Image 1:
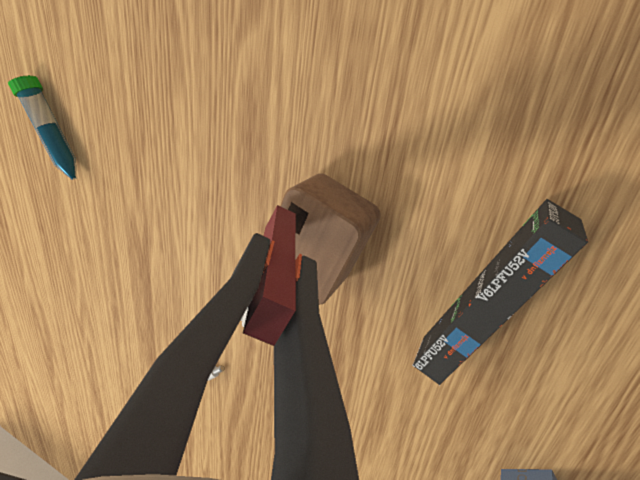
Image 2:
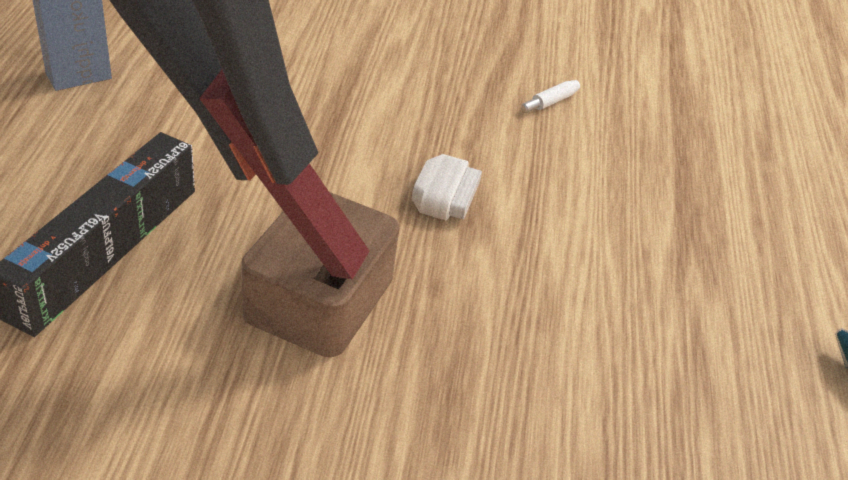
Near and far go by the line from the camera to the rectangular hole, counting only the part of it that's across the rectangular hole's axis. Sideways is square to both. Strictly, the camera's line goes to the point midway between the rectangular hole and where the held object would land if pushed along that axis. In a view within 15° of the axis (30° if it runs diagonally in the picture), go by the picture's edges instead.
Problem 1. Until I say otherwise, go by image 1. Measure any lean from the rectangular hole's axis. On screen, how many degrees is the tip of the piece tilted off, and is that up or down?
14.9°, up

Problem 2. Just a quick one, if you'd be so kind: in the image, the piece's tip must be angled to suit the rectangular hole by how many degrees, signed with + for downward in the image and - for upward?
+14.9°

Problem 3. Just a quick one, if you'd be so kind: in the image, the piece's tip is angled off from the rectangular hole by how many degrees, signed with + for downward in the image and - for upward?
-14.9°

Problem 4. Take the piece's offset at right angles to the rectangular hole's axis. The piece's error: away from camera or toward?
Away from the camera.

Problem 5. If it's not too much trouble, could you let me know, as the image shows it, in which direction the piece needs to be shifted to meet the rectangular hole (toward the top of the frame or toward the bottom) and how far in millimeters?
Toward the bottom of the frame, 3.4 mm

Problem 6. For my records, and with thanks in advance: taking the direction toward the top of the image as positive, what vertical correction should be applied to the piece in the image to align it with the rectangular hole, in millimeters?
-3.4 mm

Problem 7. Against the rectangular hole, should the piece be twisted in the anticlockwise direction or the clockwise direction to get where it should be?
anticlockwise

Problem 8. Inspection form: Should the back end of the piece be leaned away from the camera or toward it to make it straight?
The back end should be leaned 26.0° away from the camera.

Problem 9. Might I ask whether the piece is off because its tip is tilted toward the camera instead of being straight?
No
